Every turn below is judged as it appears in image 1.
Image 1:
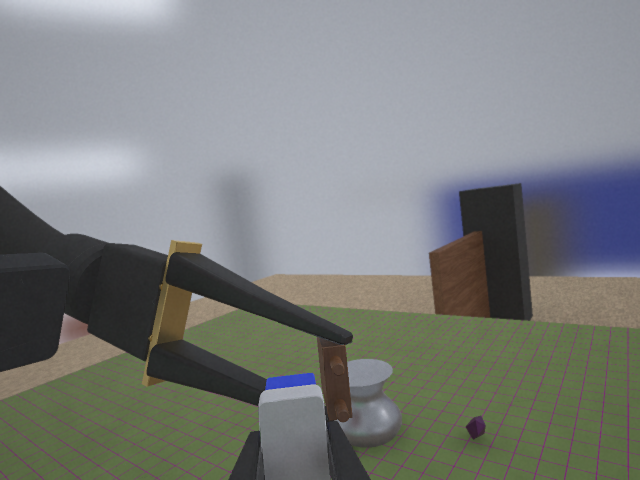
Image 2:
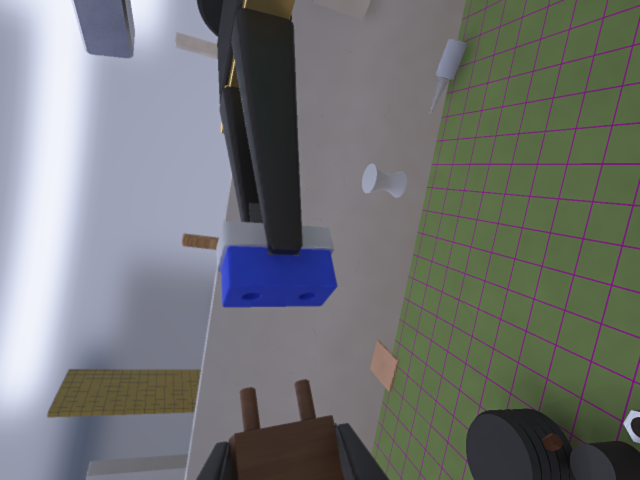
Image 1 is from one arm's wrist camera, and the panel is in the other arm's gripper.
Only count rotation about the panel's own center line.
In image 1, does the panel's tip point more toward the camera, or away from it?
Toward
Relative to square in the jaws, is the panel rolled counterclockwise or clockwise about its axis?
Counterclockwise
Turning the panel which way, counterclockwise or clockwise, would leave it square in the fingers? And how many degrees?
17.4° clockwise
